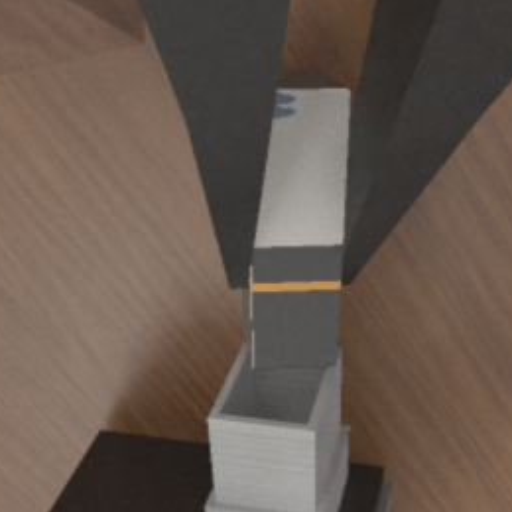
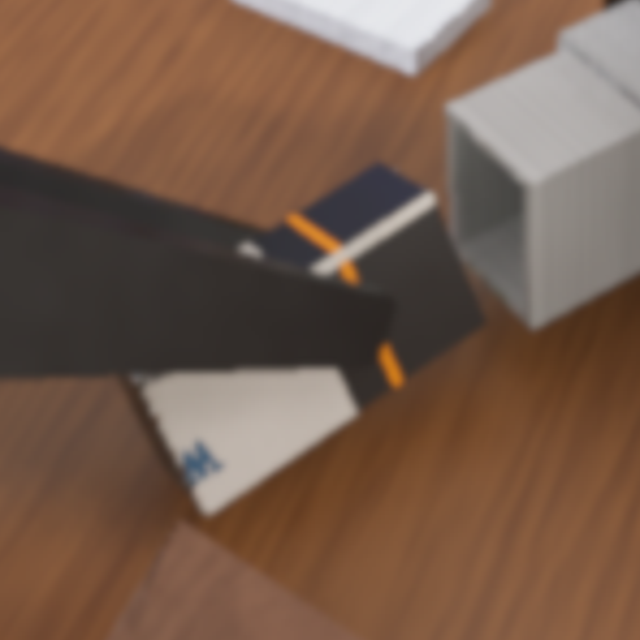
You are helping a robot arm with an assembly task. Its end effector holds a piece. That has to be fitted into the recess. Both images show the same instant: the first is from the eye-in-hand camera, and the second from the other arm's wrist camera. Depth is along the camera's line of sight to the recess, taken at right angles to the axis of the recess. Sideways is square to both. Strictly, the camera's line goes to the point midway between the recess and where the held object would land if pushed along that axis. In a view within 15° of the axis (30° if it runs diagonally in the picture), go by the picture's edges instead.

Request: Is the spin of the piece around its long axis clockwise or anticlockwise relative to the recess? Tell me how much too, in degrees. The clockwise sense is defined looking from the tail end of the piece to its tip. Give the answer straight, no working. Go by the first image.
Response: anticlockwise, 20°
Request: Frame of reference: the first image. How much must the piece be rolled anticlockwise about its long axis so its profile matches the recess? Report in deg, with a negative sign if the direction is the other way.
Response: -20
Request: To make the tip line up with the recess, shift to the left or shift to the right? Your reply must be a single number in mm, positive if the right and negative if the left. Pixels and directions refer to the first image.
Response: -2.1
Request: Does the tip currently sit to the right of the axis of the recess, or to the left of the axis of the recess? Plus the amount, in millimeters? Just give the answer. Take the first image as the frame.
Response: right, 2.1 mm
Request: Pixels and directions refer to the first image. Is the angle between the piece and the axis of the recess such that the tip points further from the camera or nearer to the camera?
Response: nearer
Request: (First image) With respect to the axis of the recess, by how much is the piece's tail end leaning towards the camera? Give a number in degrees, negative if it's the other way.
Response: -9
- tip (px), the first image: (287, 343)
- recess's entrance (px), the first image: (278, 381)
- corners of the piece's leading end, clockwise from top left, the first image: (244, 322), (315, 319), (334, 366), (254, 369)
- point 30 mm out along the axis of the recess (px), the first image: (274, 257)
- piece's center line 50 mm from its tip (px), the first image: (291, 93)
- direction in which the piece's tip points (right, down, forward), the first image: [0.00, 0.86, 0.51]
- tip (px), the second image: (434, 240)
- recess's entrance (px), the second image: (489, 217)
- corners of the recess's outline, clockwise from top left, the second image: (453, 120), (525, 186), (525, 314), (456, 247)
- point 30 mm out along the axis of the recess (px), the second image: (330, 298)
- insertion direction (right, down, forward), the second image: [0.81, -0.34, 0.48]
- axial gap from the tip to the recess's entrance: 9.5 mm
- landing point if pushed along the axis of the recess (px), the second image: (482, 216)
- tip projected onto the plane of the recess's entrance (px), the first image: (287, 379)
